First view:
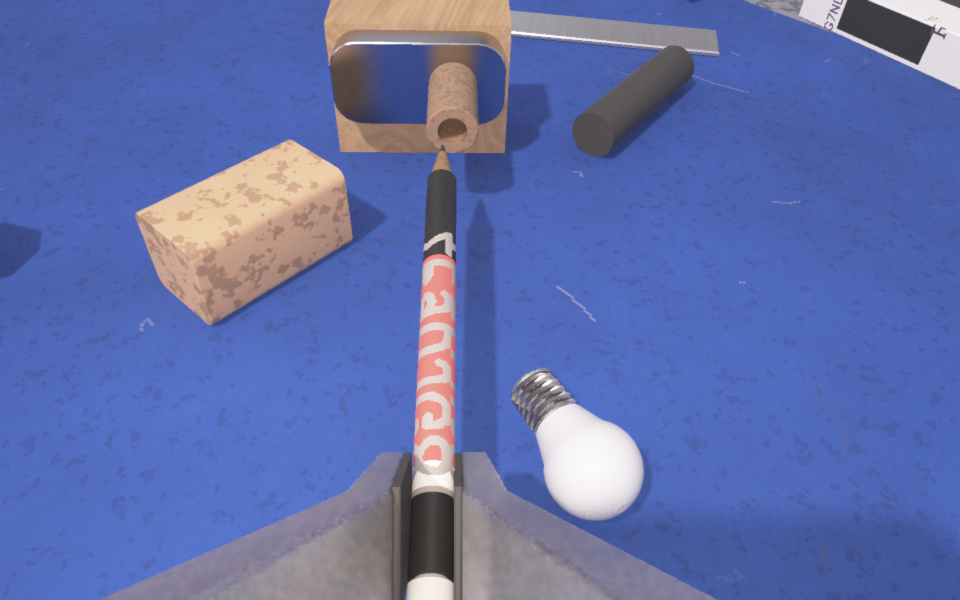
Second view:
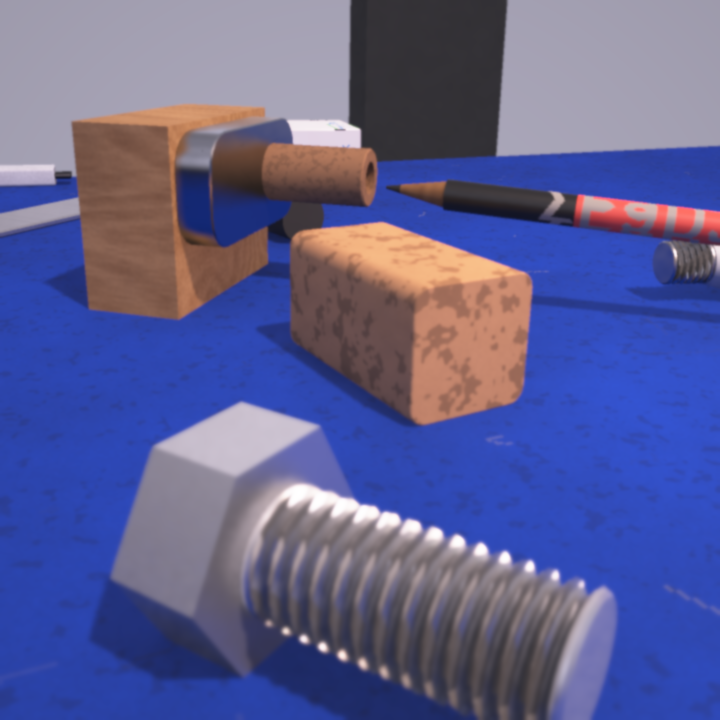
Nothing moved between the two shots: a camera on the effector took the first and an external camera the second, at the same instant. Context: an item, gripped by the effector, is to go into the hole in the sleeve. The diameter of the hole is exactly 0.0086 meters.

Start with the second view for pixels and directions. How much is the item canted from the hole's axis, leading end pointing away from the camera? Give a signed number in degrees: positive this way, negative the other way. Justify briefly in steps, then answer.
If it were straight, the item would be seen about 76° from end-on
It's seen about 76° from end-on
Its rear end leans 76 - 76 = 0°
So: 0

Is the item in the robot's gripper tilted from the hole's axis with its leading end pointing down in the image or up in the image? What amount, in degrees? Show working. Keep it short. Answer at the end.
Leading end at (386, 187)
50 mm back along its center line: (583, 212)
If it were straight, that would be at (584, 200)
The difference has a component of 11.5 px down in the image
At about 4.16 px/mm, that's 11.5 / 4.16 = 2.8 mm
Its rear end leans asin(2.8 / 50) = 3° that way, so its leading end points up in the image
So: up, 3°

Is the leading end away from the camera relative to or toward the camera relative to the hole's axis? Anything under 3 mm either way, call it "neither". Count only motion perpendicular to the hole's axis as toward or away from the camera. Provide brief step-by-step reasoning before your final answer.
The second view: leading end at (386, 187), hole at (370, 178)
The first view: leading end at (442, 146), hole at (452, 131)
Let g be the gap along the axis, d the offset away from the second view's camera, and s the offset downward in the second view
s ≈ 2.0 mm
In the second view it looks 4.3 mm out along the axis: 0.96 g + 0.26 d = 4.3
In the first view it looks -2.7 mm across the axis (right is positive): 0.99 d - 0.15 s = -2.7
Solving: g = 5.1 mm, d = -2.4 mm
So: neither

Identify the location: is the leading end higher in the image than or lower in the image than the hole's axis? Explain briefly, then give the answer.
Leading end at (386, 187), hole at (370, 178)
Gap along the axis ≈ 5.2 mm
Pushed straight in, it lands at (367, 185)
Its miss has a component of 7.9 px down in the image
Scale that way ≈ 3.9 px/mm
Offset = 7.9 / 3.9 = 2.0 mm
So: lower
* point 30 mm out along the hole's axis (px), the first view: (451, 193)
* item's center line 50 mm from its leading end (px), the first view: (439, 271)
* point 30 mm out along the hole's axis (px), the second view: (484, 185)
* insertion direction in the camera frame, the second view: [-0.96, -0.11, 0.26]
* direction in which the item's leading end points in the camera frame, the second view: [-0.96, -0.17, 0.24]
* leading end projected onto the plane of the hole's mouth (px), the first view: (443, 136)
